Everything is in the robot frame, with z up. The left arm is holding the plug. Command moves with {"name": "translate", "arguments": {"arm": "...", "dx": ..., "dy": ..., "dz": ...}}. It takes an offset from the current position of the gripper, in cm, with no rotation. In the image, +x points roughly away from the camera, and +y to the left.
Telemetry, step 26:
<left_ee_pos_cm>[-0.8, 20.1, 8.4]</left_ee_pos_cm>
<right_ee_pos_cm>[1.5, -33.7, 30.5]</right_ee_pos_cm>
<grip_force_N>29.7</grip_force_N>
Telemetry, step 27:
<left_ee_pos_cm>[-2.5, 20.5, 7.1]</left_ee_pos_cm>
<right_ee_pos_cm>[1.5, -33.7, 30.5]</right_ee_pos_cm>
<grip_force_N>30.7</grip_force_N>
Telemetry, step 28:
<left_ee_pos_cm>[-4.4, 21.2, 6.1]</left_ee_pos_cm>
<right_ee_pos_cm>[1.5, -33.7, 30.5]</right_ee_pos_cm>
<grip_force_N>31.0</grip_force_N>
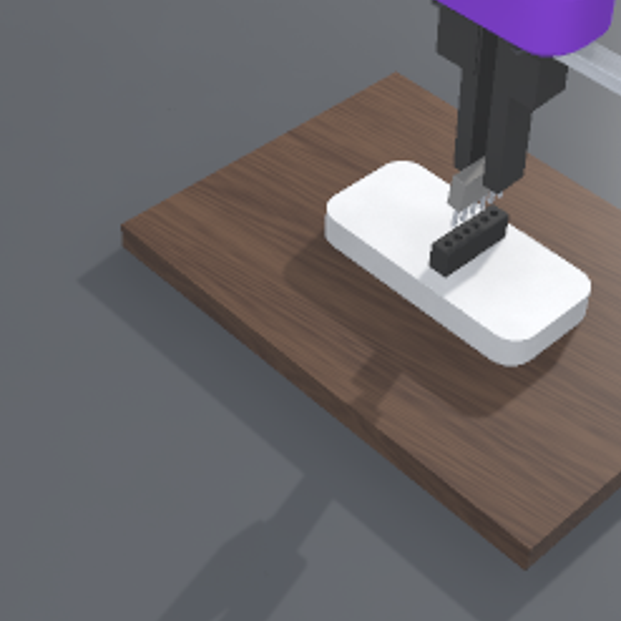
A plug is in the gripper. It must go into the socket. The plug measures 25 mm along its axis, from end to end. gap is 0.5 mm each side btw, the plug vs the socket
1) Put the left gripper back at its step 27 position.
{"name": "translate", "arguments": {"arm": "left", "dx": 1.9, "dy": -0.7, "dz": 1.0}}
